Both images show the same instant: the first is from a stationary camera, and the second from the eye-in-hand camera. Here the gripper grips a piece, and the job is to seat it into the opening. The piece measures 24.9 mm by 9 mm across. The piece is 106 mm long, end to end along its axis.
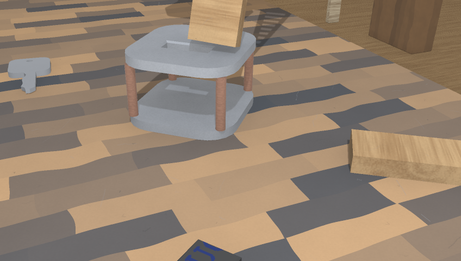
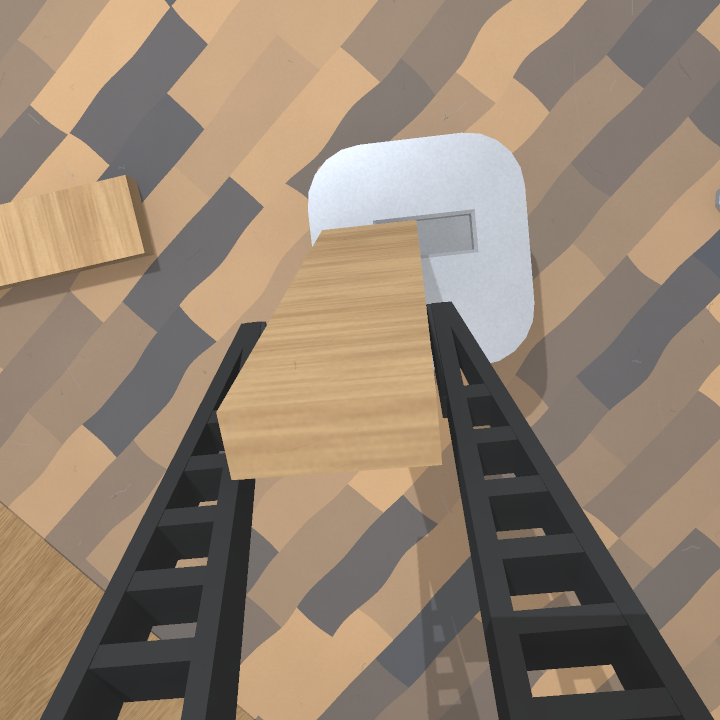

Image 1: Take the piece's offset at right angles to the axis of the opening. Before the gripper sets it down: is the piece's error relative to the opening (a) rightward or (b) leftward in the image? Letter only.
a

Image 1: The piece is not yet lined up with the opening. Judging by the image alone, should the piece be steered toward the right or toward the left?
Toward the left

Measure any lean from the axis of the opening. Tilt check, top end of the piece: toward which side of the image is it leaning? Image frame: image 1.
Right

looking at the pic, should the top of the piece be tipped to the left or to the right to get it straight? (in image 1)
left

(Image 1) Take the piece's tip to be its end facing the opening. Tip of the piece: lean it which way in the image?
Right

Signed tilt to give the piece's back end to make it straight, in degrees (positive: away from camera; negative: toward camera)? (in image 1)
-14°

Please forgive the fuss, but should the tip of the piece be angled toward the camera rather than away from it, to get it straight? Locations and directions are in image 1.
No

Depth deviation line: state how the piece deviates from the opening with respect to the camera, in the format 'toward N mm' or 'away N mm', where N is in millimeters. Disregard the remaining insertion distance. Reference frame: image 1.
toward 5.0 mm

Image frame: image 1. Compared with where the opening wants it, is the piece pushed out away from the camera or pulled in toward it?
Pulled in

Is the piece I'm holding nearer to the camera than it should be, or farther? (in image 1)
It's nearer than it should be.
